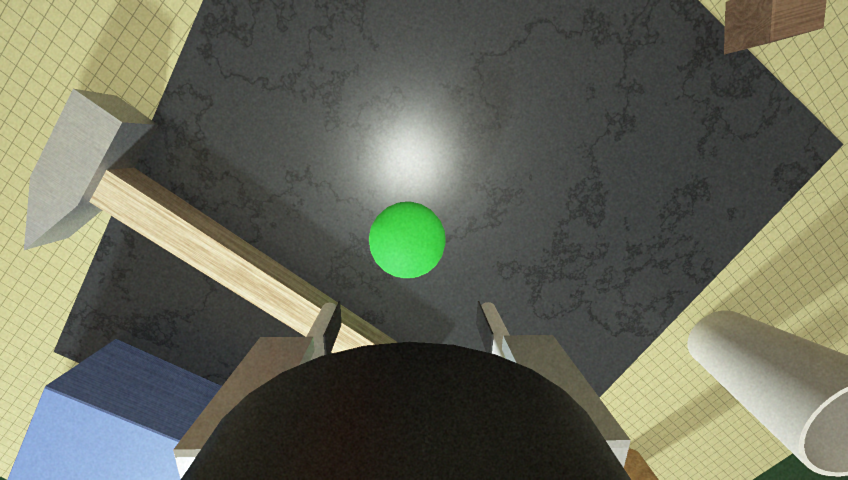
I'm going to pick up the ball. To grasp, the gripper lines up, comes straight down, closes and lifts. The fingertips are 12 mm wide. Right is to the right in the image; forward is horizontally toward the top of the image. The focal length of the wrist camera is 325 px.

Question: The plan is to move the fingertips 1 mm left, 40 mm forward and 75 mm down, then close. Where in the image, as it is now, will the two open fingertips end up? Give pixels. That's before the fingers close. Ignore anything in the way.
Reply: (359, 196) and (455, 197)

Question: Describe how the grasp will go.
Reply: A finger catches its edge, and pushes it aside.

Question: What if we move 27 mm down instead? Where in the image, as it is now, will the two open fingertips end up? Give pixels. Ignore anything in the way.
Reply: (351, 286) and (466, 286)

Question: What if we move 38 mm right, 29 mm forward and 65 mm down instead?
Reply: (421, 215) and (519, 216)

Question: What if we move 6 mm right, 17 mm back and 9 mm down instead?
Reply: (360, 335) and (483, 334)

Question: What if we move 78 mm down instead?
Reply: (365, 254) and (454, 254)

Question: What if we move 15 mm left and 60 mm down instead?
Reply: (336, 264) and (434, 264)

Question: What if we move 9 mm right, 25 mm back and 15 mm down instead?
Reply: (368, 341) and (485, 340)

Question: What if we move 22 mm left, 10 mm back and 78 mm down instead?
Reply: (332, 268) and (421, 269)

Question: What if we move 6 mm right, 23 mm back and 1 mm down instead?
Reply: (358, 357) and (487, 355)
